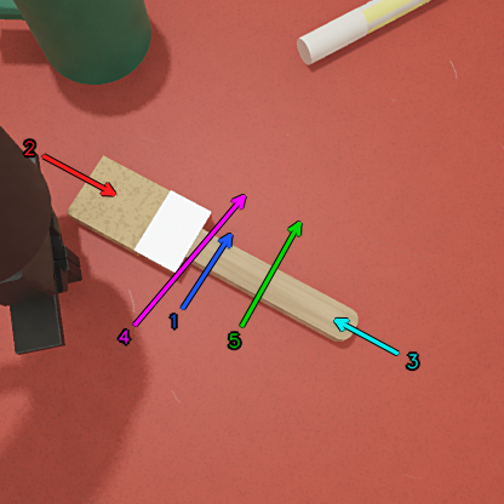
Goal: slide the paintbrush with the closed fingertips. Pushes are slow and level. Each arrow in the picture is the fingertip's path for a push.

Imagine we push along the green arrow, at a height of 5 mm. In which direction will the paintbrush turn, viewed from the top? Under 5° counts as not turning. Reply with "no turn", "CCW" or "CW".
CCW
